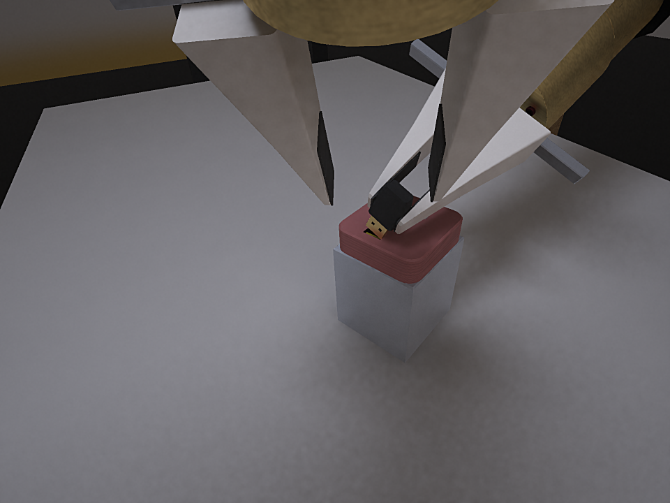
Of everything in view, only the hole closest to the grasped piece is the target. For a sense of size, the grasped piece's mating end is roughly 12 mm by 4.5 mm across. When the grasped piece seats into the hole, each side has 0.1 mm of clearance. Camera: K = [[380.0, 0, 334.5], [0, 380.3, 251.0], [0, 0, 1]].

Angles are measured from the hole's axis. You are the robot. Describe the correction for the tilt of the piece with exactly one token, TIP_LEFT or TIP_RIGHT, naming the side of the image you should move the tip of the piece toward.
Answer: TIP_RIGHT

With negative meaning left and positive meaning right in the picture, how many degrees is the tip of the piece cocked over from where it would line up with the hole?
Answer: -19.8°

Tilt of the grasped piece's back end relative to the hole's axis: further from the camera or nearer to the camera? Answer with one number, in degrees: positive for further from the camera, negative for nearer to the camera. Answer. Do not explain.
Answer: -17.3

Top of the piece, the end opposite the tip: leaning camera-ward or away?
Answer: Camera-ward
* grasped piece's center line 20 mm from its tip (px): (389, 208)
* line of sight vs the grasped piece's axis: 41.0 degrees
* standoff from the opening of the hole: 3 mm
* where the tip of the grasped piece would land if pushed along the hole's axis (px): (375, 234)
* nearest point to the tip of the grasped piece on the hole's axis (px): (374, 229)
